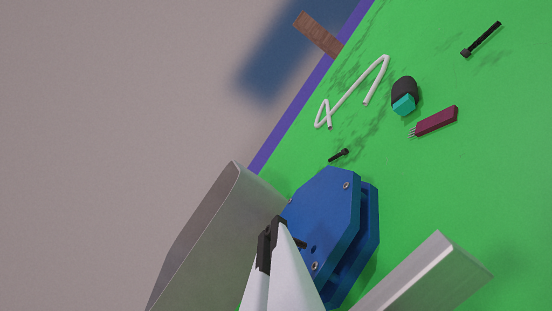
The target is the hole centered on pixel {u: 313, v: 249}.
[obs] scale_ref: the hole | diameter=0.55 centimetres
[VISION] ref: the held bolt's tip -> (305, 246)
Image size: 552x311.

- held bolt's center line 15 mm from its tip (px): (283, 236)
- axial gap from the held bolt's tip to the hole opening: 10 mm

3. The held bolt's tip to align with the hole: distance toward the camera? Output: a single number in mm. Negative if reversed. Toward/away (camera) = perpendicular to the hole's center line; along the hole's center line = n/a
-9

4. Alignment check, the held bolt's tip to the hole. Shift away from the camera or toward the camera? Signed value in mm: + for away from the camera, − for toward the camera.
9

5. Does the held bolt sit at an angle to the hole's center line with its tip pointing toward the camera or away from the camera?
away

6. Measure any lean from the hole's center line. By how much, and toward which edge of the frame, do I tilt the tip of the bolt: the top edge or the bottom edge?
8° toward the bottom edge
